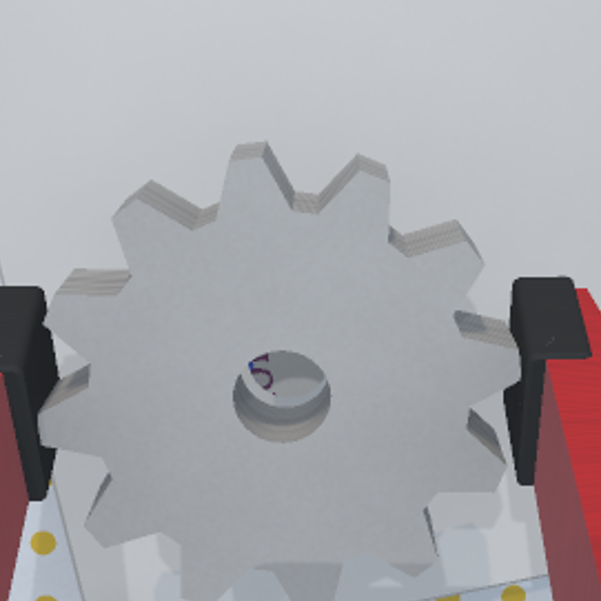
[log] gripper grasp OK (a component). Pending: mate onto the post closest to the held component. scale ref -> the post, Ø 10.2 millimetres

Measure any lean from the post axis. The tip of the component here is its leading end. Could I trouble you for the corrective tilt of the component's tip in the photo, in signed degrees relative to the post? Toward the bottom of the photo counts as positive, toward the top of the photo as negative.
+5°
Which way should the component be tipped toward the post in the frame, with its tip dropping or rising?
dropping
